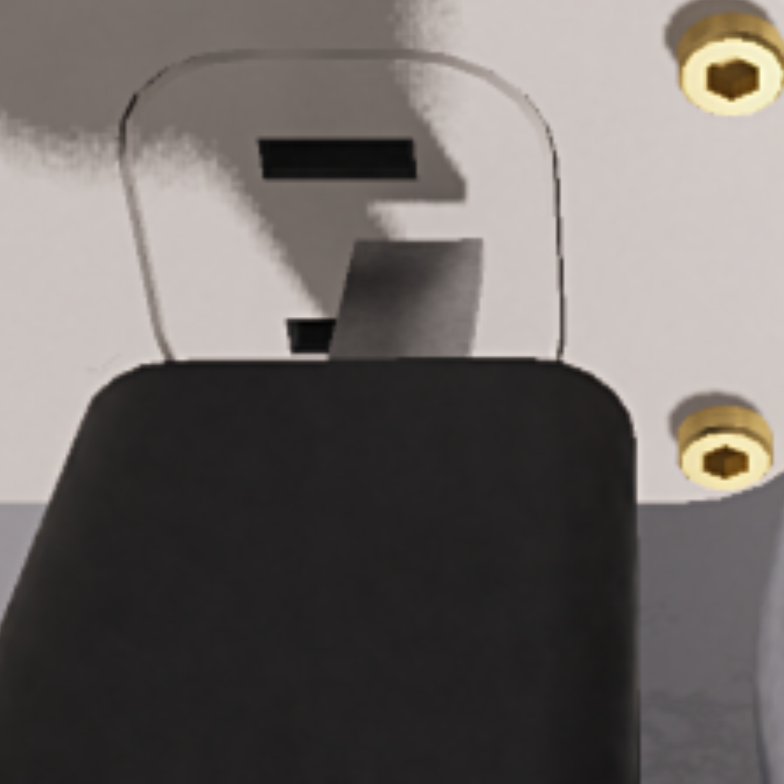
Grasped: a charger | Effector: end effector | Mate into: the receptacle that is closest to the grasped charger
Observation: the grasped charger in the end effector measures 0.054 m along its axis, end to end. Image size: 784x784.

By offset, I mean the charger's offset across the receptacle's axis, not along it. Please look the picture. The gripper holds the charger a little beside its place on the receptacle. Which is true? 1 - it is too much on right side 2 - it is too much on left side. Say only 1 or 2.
1
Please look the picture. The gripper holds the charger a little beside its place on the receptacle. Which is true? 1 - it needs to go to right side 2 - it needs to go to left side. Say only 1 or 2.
2
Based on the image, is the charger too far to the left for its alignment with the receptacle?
No
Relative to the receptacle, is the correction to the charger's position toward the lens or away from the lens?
Toward the lens
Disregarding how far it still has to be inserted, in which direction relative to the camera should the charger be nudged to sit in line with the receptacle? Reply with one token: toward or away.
toward
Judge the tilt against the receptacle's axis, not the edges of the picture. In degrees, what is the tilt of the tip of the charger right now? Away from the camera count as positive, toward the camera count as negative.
+10°
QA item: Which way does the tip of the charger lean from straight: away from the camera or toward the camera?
The tip leans 10° away from the camera.
